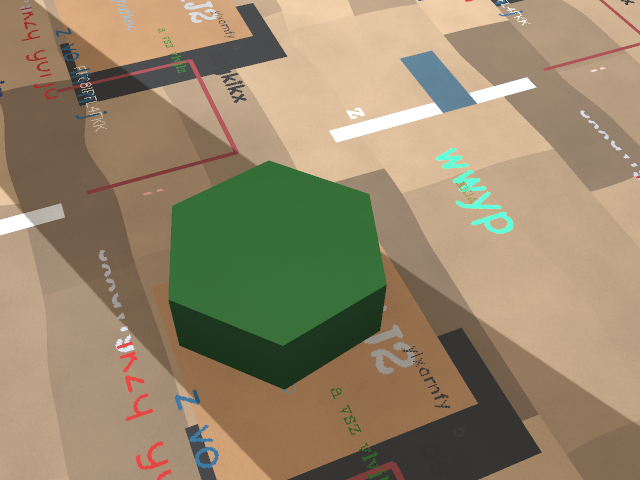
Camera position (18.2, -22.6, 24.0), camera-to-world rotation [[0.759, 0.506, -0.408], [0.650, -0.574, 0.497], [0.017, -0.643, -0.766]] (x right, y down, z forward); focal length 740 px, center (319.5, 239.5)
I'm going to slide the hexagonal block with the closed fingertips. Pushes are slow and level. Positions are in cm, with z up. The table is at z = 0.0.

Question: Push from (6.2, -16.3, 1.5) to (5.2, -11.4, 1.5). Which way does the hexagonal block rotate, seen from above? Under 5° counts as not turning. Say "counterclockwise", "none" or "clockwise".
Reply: clockwise
